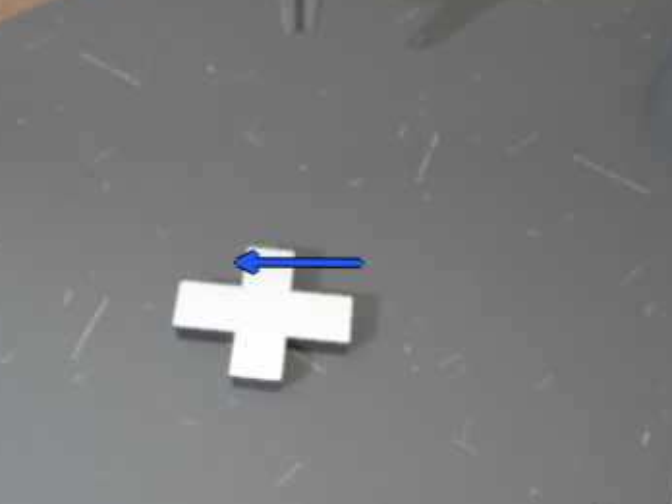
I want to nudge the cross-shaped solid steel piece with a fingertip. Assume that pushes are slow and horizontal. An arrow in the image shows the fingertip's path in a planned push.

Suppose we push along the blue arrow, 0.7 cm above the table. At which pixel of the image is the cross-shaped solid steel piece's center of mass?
[263, 318]

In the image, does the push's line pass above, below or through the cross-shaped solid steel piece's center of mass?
Above it

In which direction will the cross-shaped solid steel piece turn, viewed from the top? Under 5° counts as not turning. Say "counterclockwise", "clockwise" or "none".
counterclockwise
